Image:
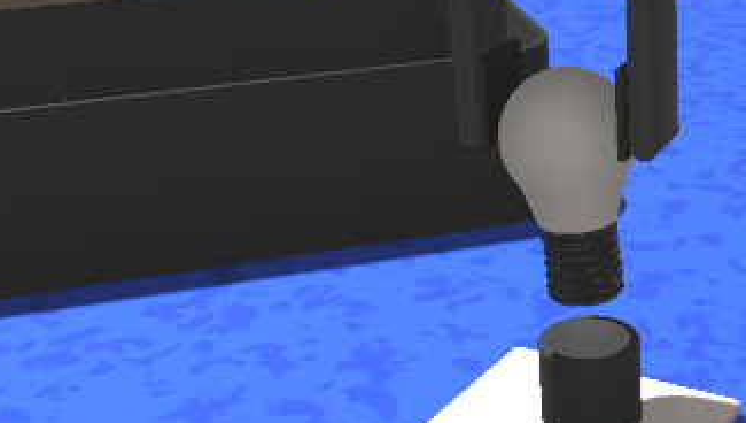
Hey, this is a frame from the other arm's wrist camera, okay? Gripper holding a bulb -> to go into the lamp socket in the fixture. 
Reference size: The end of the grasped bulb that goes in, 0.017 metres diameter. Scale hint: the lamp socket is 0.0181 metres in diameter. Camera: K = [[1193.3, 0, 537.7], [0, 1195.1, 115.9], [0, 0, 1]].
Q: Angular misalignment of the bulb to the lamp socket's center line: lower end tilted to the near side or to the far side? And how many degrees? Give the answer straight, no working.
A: near side, 2°

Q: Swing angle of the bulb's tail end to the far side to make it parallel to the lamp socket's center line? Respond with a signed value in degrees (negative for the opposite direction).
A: -2

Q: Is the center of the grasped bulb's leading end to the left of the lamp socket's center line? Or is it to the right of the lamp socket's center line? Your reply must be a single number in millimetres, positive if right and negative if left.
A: 0.0

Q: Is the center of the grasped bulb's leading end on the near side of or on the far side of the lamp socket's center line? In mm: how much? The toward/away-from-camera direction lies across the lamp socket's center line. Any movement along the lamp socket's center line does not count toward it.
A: far side, 0.1 mm

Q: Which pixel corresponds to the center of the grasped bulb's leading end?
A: [586, 291]

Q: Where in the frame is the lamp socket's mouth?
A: [588, 338]

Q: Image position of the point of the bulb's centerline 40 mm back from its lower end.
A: [565, 114]

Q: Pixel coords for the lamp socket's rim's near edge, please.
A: [589, 358]

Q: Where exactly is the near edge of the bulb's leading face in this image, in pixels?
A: [586, 306]

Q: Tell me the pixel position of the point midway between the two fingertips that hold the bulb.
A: [568, 141]

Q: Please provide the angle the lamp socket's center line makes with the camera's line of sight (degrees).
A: 62°

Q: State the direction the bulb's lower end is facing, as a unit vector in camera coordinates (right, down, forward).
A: [0.12, 0.95, 0.28]

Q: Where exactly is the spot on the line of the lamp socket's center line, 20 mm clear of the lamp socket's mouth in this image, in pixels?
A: [584, 254]

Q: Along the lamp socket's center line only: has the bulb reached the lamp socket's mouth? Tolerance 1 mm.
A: no

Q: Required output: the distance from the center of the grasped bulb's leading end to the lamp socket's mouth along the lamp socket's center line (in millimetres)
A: 11.3 mm

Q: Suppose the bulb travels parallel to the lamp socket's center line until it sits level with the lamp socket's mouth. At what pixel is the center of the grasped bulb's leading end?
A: [588, 338]
